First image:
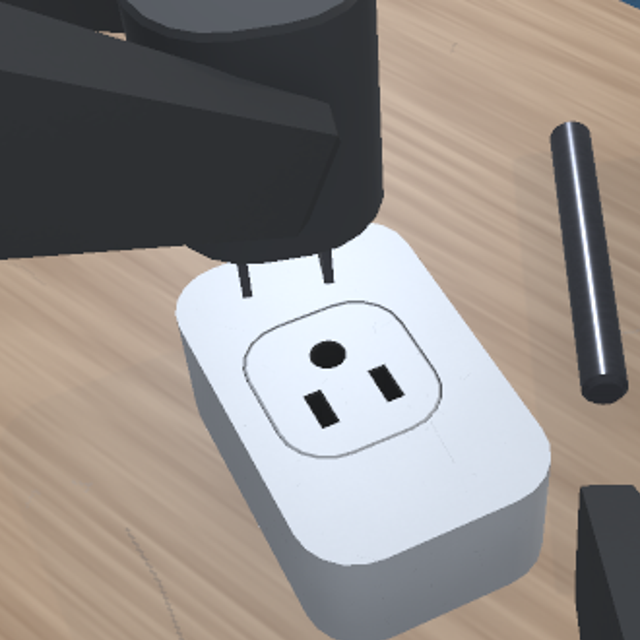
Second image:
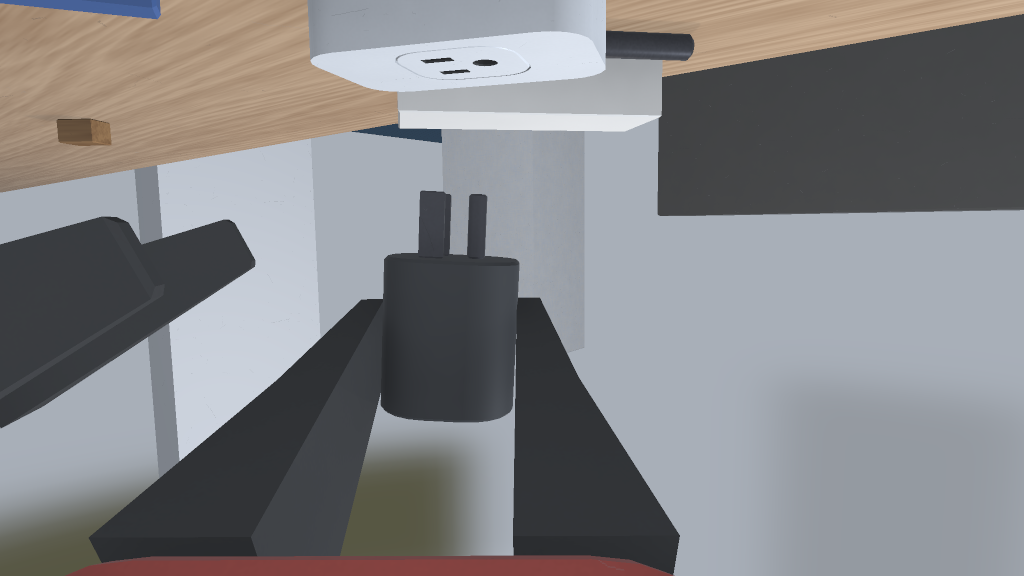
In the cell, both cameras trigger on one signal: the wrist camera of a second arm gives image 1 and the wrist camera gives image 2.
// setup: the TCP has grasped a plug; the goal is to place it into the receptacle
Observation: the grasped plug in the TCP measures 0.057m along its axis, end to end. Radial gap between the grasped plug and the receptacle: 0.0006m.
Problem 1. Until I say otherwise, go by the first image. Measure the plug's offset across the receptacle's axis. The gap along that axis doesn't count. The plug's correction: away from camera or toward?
Away from the camera.
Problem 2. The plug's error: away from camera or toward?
Toward the camera.
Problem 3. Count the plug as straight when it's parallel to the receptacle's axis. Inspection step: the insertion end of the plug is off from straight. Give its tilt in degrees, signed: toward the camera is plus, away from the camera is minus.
-3°
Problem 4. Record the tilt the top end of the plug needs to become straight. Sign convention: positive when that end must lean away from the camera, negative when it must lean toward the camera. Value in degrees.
3°
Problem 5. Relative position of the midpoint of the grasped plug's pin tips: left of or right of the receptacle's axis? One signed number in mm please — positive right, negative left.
-7.8
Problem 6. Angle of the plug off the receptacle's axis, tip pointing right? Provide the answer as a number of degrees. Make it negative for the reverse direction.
0
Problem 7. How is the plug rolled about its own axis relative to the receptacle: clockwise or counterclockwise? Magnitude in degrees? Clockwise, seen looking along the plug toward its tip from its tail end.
15° clockwise
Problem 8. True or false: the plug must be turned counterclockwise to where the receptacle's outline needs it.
True
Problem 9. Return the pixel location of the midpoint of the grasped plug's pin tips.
[280, 252]
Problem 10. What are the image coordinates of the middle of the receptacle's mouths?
[341, 376]
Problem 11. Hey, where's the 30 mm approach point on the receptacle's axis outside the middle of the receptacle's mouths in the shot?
[330, 255]
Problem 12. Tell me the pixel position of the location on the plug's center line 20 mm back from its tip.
[268, 159]
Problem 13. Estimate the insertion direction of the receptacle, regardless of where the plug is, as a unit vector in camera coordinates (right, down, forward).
[0.02, 0.60, 0.80]
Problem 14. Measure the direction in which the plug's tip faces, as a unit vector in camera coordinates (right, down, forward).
[0.01, 0.55, 0.84]
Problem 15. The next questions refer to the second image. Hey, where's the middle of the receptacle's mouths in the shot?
[464, 64]
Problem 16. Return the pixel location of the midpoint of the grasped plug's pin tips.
[456, 193]
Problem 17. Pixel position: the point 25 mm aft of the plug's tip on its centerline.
[452, 287]
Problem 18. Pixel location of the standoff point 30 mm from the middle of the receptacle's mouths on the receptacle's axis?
[466, 177]
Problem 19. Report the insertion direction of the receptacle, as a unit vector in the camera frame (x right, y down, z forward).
[-0.01, -0.99, -0.11]
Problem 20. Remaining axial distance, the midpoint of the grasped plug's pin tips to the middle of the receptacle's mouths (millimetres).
34.6 mm
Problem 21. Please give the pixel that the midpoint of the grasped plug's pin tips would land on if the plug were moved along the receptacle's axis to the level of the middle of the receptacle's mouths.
[452, 56]
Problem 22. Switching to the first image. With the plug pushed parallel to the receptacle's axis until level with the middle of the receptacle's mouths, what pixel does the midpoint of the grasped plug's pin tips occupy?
[299, 393]
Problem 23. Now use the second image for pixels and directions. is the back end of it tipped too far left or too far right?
left
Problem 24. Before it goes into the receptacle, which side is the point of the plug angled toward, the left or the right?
It's angled toward the right.
